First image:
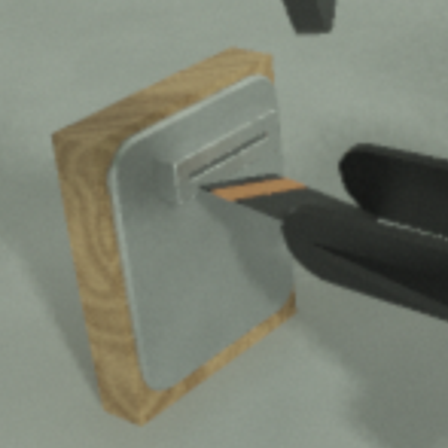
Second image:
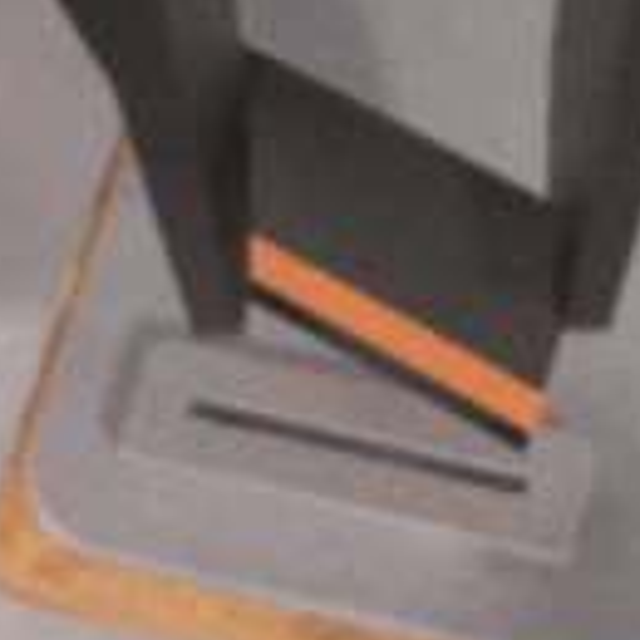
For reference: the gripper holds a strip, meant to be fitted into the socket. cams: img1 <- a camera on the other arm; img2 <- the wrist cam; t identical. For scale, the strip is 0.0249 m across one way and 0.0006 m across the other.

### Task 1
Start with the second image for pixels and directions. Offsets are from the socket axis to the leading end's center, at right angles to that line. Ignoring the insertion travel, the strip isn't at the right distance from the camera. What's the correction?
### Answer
Bring it closer to the camera.

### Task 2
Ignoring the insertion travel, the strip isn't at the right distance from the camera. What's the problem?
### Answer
It's too far from the camera.

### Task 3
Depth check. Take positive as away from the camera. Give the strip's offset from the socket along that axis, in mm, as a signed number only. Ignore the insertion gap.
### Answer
+5.1

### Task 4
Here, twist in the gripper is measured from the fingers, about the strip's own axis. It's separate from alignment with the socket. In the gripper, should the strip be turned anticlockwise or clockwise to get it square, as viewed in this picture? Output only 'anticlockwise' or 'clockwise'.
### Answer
anticlockwise

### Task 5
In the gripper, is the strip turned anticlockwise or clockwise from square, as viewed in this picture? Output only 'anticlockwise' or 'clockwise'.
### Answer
clockwise

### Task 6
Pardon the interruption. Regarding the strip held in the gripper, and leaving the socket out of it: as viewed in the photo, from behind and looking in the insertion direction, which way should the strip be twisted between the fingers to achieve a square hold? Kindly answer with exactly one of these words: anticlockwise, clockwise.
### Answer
anticlockwise

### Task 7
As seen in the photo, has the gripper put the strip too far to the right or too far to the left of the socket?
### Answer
It has put it too far to the right.

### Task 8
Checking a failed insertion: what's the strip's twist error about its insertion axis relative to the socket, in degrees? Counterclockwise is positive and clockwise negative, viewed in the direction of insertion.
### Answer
-16°

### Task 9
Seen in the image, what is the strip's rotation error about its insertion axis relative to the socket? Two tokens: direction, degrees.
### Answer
clockwise 16

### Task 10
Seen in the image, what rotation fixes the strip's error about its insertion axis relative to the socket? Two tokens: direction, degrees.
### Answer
anticlockwise 16

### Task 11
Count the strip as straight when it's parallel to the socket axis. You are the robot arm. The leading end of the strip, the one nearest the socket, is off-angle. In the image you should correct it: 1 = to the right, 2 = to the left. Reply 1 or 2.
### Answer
1

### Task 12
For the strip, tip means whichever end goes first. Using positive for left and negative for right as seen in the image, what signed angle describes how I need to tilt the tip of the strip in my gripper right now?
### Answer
-4°

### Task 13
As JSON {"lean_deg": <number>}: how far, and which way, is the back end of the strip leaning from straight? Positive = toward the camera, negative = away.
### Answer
{"lean_deg": -4}

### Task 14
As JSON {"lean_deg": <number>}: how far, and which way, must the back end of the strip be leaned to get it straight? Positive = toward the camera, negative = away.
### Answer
{"lean_deg": 4}
